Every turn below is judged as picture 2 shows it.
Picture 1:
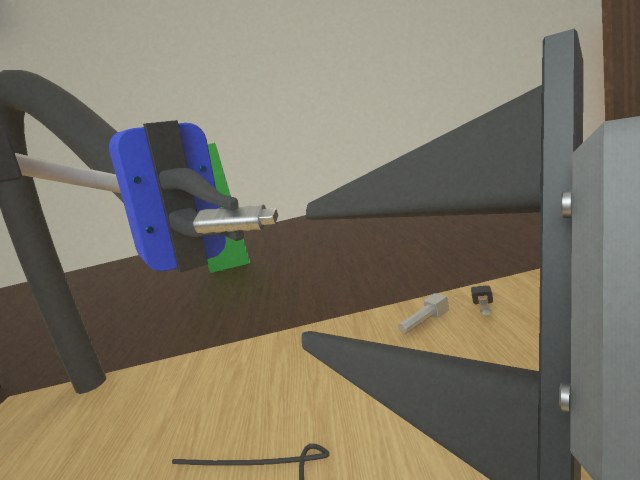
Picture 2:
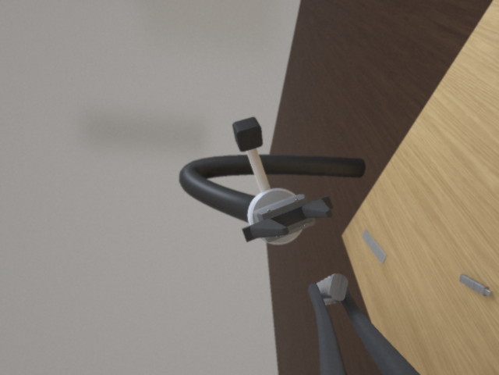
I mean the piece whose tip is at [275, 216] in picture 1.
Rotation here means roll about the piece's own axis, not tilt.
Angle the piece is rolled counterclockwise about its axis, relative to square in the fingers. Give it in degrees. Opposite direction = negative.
-23
